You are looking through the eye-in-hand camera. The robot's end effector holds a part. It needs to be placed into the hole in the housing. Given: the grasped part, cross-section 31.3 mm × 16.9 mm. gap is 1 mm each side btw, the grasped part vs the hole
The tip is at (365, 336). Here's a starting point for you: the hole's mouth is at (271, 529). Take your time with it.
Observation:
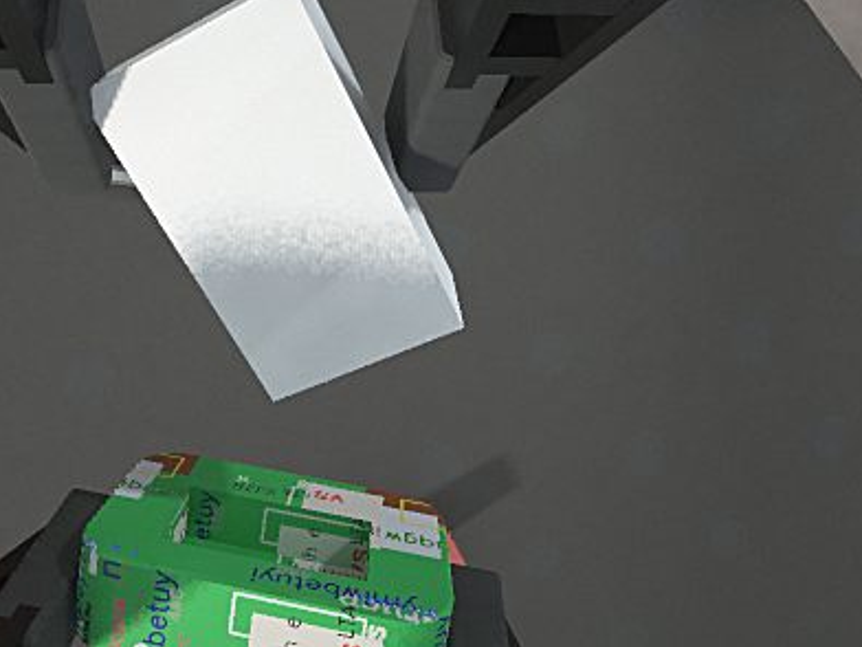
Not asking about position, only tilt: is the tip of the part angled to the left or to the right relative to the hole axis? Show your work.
Tip at (365, 336)
50 mm back along its center line: (206, 52)
If it were straight, that would be at (414, 12)
The difference has a component of 194.4 px to the left
At about 6.99 px/mm, that's 194.4 / 6.99 = 27.8 mm
Its back end leans asin(27.8 / 50) = 34° that way, so its tip points to the right
So: right
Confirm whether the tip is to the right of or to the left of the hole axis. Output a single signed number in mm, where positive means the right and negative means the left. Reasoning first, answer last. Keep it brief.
Tip at (365, 336), hole at (271, 529)
Gap along the axis ≈ 35.6 mm
Pushed straight in, it lands at (333, 541)
Its miss has a component of 63.7 px to the right
Scale that way ≈ 6.0 px/mm
Offset = 63.7 / 6.0 = 10.6 mm
So: 10.6
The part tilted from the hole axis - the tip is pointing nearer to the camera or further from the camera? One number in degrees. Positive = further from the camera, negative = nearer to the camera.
18
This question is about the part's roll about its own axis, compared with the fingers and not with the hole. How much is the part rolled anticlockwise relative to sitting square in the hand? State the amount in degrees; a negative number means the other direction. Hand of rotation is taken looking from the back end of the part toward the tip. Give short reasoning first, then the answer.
Across its tip, its midline runs from (279, 370) to (457, 299)
Square in the fingers, that would run from (278, 378) to (454, 292)
So it's rolled about 9° clockwise
So: -9
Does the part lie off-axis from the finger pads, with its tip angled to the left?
no
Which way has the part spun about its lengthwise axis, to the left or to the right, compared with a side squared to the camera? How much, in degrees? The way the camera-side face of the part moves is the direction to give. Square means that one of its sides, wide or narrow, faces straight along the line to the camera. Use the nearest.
left, 15 degrees
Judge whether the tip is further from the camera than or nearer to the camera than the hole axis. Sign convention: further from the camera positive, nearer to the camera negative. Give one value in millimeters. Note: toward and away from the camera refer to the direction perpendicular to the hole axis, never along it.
-0.4
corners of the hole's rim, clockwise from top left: (190, 486), (371, 521), (367, 581), (158, 538)
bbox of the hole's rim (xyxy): [158, 486, 371, 581]
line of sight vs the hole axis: 61 degrees
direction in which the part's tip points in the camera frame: [0.47, 0.81, 0.34]
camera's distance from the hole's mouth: 13.8 cm
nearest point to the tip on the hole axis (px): (299, 325)
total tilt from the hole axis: 38 degrees
